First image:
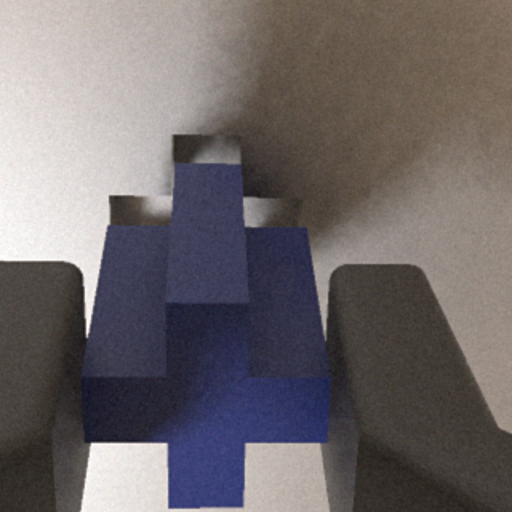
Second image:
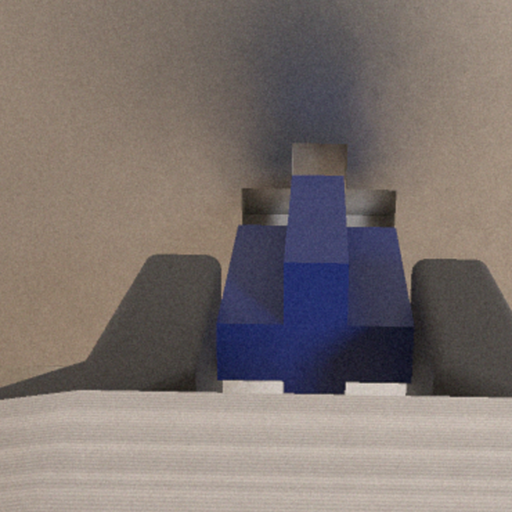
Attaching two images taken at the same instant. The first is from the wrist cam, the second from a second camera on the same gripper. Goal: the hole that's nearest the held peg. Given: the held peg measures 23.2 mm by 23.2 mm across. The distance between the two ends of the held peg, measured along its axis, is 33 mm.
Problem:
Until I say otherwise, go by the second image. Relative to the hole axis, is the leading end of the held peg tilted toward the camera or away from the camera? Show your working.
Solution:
If it were straight, the held peg would be seen about 31° from end-on
It's seen about 22° from end-on
Its rear end leans 31 - 22 = 9° toward the camera, so its leading end points away from the camera
Final answer: away

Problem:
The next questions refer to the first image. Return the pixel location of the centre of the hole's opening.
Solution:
(206, 229)

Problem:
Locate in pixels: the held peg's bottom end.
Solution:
(207, 255)

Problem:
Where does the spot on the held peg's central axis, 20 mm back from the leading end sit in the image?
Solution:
(207, 340)

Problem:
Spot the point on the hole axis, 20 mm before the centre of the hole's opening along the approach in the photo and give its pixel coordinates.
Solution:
(202, 279)

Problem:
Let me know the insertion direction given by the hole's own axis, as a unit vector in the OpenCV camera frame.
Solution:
[-0.05, -0.35, 0.94]

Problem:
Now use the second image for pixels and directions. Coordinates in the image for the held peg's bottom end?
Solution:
(316, 249)

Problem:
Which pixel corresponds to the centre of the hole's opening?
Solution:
(318, 213)

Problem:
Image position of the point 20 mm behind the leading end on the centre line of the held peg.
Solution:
(315, 307)

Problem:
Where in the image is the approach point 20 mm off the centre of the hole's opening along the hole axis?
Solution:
(320, 282)

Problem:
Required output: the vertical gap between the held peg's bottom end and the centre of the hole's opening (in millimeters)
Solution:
11.1

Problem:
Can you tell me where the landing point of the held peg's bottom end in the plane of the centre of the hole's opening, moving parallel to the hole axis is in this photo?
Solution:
(316, 213)

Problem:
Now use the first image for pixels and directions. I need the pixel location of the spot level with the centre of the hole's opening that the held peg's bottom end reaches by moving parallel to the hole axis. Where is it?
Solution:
(209, 229)

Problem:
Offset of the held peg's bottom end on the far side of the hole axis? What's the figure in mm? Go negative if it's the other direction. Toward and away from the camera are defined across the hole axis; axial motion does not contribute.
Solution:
-0.1
